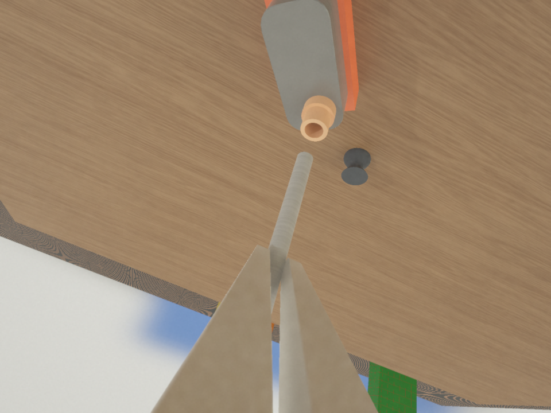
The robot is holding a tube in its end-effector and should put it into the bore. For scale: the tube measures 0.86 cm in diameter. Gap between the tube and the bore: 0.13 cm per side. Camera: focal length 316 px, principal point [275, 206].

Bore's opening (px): [313, 130]
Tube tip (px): [305, 157]
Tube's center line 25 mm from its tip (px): [294, 193]
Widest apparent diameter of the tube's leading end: 16 px
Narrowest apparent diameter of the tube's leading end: 12 px
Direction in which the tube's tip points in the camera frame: [0.25, -0.78, 0.58]
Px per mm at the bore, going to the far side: 1.4
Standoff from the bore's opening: 26.3 mm
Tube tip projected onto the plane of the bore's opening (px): [314, 126]

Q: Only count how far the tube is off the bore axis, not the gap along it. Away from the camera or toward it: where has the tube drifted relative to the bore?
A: Toward it
